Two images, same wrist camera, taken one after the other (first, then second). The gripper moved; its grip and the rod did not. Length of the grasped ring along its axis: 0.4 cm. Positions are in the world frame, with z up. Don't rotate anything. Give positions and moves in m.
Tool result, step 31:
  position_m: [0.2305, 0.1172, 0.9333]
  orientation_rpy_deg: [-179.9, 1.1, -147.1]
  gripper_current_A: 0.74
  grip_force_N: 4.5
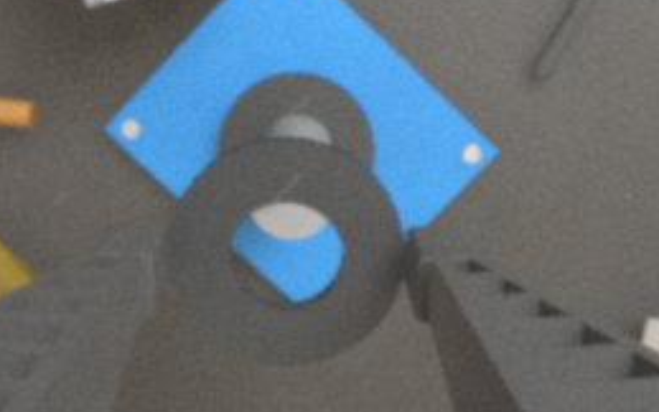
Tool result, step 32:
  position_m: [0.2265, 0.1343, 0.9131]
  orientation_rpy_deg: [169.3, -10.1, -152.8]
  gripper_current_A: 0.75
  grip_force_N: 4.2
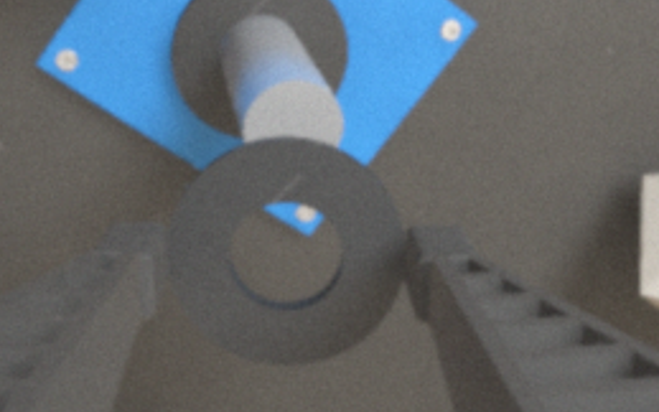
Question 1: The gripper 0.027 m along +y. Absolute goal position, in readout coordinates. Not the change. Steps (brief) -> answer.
Now at [0.2265, 0.1343, 0.9131]
Move by [0.0000, 0.0270, 0.0000]
x: 0.2265 + 0.0000 = 0.2265
y: 0.1343 + 0.0270 = 0.1613
z: 0.9131 + 0.0000 = 0.9131
Answer: [0.2265, 0.1613, 0.9131]
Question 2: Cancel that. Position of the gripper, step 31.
[0.2305, 0.1172, 0.9333]
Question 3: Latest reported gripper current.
0.75 A
